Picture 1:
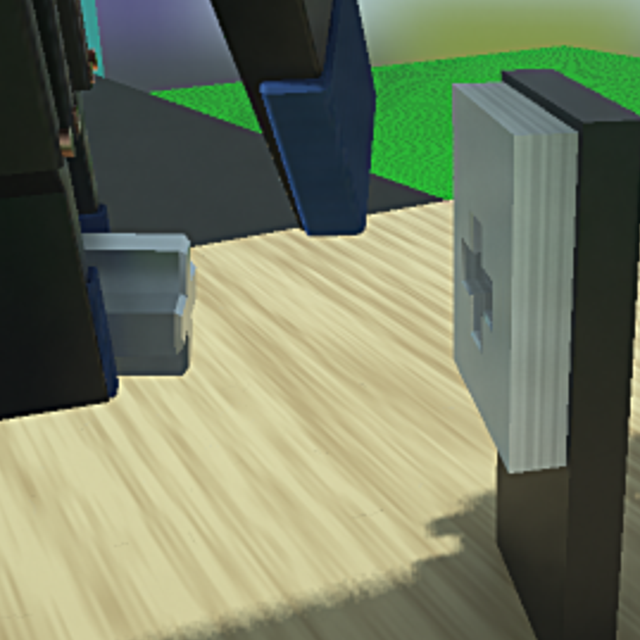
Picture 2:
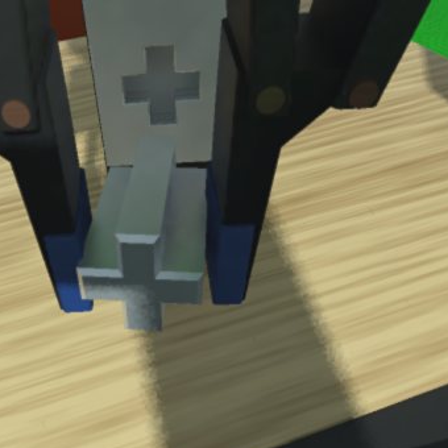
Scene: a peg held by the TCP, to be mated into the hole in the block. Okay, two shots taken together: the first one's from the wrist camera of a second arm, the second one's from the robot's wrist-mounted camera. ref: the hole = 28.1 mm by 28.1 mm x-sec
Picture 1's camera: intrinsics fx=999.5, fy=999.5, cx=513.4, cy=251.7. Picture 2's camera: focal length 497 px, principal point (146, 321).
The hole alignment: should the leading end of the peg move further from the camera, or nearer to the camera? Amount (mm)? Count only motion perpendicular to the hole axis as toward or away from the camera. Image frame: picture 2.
0.0 mm

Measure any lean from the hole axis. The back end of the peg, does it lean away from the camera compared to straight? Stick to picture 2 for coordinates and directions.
No

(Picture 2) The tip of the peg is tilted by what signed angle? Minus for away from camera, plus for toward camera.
-4°

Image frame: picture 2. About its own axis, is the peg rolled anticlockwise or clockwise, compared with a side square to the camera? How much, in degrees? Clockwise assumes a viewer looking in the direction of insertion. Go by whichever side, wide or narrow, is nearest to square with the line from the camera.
Anticlockwise, 11°

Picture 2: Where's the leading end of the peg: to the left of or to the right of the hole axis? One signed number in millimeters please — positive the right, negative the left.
0.1

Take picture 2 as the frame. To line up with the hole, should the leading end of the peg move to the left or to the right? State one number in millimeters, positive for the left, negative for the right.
0.1

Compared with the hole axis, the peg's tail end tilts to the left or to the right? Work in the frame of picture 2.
Left

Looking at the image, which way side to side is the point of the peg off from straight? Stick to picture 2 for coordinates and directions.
Right

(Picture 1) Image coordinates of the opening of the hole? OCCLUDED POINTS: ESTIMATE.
(476, 281)

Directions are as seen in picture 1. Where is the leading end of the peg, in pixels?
(189, 305)

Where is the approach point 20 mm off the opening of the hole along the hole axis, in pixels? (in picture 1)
(384, 289)

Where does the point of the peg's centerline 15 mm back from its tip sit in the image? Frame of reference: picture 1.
(111, 305)

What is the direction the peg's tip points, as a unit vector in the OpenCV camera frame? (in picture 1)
[0.98, 0.02, 0.20]

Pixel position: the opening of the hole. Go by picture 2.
(161, 88)

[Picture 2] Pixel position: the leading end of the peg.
(159, 180)

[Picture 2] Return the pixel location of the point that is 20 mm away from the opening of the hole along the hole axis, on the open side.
(160, 114)

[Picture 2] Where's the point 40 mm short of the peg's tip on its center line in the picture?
(143, 268)

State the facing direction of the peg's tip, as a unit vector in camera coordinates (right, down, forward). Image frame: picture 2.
[0.11, -0.70, 0.70]

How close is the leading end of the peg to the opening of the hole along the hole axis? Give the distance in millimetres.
59.8 mm

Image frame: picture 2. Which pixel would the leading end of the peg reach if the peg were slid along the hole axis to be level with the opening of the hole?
(161, 88)

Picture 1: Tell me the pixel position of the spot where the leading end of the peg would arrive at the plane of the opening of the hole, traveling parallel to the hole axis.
(476, 281)
